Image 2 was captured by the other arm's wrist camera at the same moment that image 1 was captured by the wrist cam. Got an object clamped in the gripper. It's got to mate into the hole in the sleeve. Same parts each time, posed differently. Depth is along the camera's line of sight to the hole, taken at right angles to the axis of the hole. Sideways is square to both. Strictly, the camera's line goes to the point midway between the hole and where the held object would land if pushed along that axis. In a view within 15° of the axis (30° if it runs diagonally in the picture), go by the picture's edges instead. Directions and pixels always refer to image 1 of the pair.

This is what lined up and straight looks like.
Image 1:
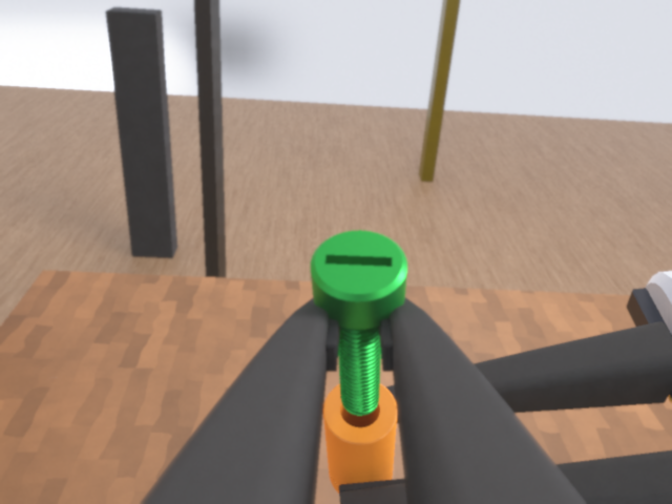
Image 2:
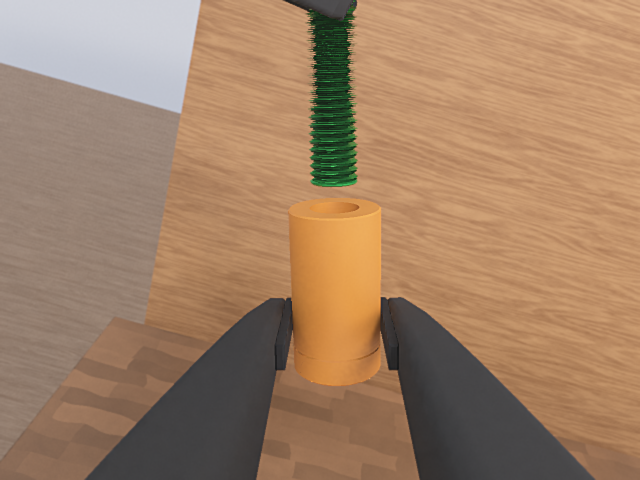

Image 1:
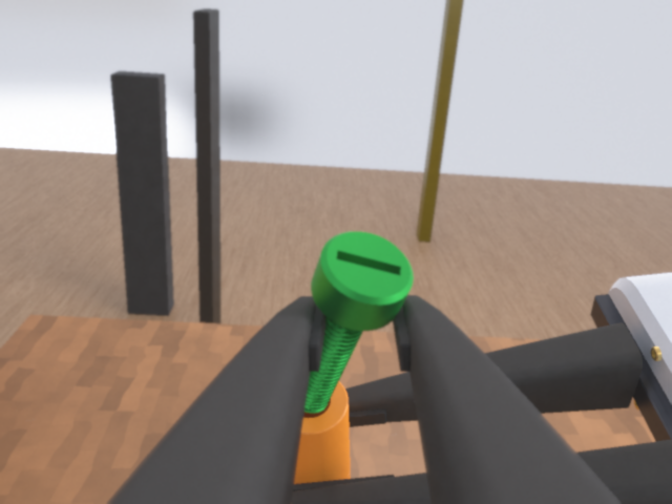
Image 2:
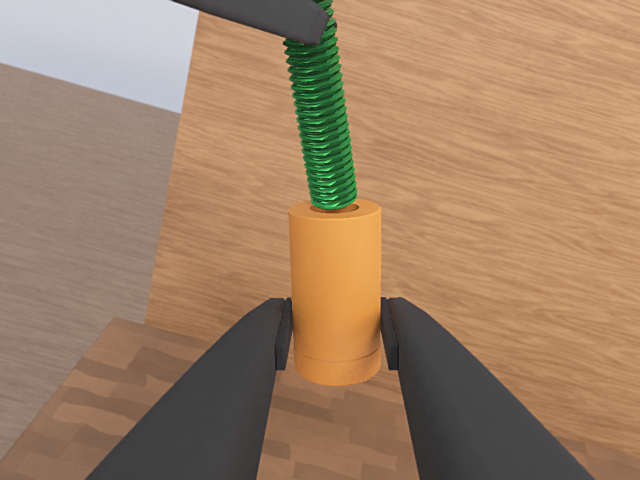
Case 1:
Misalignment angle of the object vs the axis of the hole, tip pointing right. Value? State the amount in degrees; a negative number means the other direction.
-15.7
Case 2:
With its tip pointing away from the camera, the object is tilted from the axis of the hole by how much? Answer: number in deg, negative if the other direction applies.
7.9
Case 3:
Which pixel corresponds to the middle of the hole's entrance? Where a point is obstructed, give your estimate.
(310, 400)

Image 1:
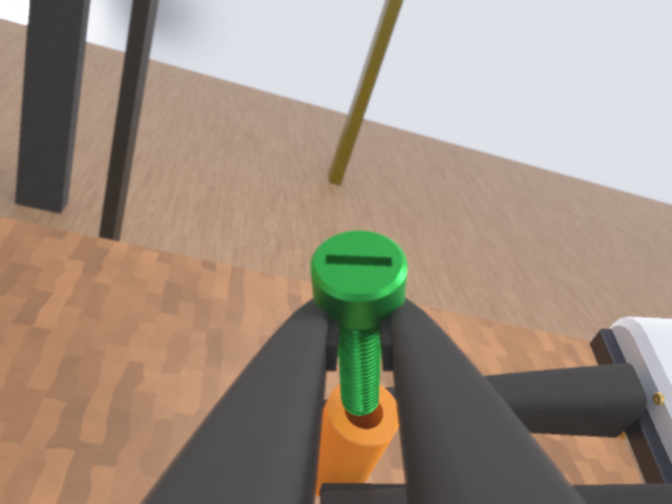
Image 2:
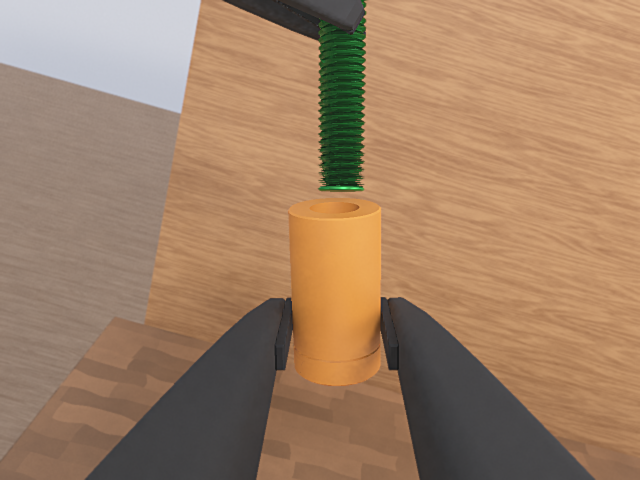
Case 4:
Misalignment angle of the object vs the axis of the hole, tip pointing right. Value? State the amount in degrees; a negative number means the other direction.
13.2
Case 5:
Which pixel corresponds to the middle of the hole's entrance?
(363, 410)
